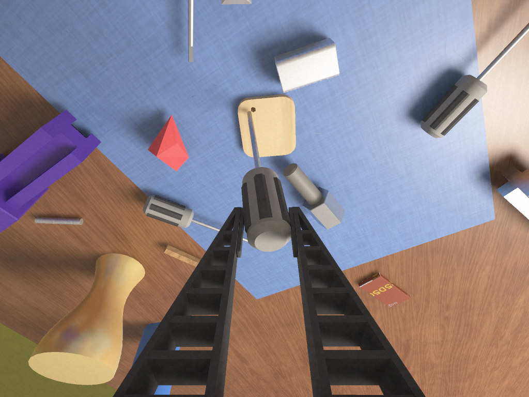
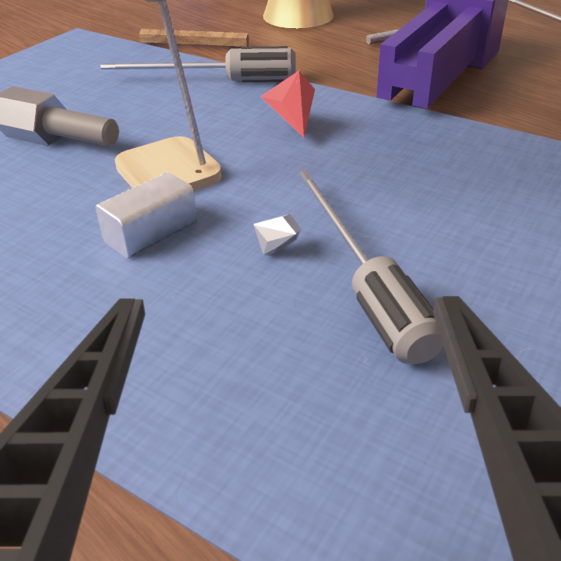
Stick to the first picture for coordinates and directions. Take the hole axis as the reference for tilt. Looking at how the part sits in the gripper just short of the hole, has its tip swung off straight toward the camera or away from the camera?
Its tip has swung 2.8° toward the camera.
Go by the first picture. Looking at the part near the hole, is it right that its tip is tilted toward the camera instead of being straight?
Yes
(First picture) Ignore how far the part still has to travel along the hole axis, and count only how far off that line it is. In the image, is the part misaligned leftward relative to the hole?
Yes
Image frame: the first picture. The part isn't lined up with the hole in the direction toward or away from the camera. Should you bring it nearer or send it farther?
Nearer
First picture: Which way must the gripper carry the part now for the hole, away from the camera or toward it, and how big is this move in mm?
Toward the camera, 1.9 mm.
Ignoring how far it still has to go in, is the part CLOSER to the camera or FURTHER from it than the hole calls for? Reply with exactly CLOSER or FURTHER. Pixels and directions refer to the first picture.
FURTHER
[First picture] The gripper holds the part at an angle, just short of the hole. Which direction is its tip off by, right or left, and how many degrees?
Left, 6.5 degrees
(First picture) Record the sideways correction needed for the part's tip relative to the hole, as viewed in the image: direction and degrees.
Right, 6.5°
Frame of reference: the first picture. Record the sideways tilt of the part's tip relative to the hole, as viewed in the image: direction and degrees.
Left, 6.5°
